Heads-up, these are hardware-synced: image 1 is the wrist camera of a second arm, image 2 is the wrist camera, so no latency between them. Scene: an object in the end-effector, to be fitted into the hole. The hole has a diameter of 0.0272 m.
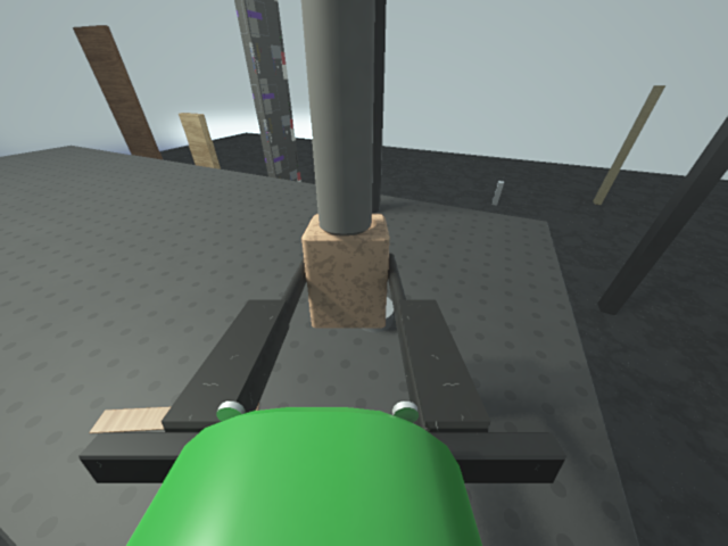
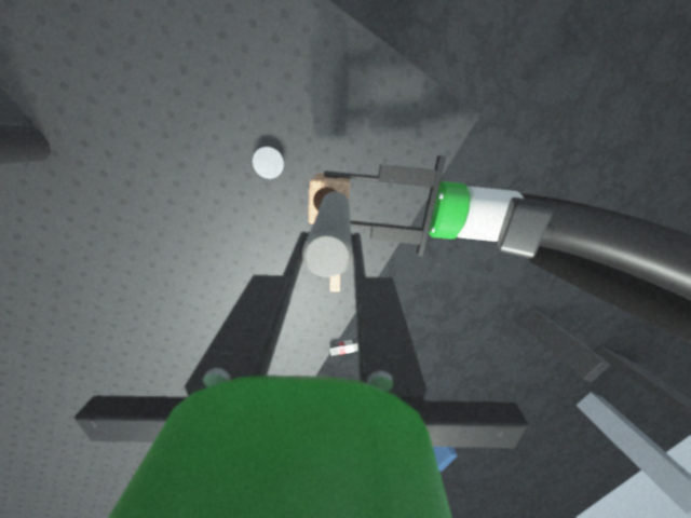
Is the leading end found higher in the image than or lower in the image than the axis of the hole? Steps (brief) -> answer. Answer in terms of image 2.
Leading end at (335, 205), hole at (326, 201)
Gap along the axis ≈ 0.1 mm
Pushed straight in, it lands at (335, 205)
Its miss has a component of 3.9 px down in the image
Scale that way ≈ 1.03 px/mm
Offset = 3.9 / 1.03 = 3.8 mm
Answer: Lower
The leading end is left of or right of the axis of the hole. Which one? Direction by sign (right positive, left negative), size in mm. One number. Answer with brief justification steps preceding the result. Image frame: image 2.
Leading end at (335, 205), hole at (326, 201)
Gap along the axis ≈ 0.1 mm
Pushed straight in, it lands at (335, 205)
Its miss has a component of 8.7 px right
Scale that way ≈ 1.04 px/mm
Offset = 8.7 / 1.04 = 8.4 mm
Answer: 8.4
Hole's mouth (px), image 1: (352, 222)
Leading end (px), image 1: (345, 227)
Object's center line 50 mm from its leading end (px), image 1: (342, 117)
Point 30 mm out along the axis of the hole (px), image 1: (350, 164)
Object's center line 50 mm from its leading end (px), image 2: (333, 219)
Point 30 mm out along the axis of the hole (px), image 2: (324, 208)
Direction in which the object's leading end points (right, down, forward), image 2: [0.00, -0.40, 0.92]
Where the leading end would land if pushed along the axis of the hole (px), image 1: (345, 228)
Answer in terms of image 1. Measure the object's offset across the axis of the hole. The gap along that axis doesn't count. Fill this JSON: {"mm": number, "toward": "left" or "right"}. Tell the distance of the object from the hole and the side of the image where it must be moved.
{"mm": 3.5, "toward": "right"}
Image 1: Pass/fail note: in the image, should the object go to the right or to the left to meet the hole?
To the right
